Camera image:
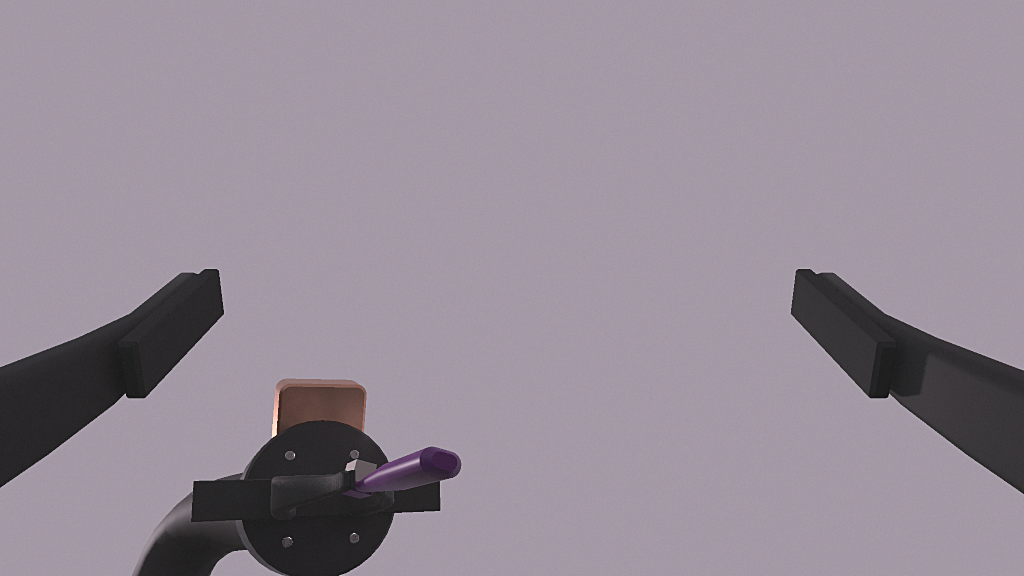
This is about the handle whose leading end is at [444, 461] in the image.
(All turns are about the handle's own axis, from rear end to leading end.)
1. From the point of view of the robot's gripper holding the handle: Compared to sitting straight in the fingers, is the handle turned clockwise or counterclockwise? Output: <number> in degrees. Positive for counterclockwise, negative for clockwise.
16
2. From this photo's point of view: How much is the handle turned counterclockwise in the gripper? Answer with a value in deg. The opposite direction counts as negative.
-16
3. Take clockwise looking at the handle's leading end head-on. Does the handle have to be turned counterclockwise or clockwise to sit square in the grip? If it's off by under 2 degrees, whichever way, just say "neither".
counterclockwise
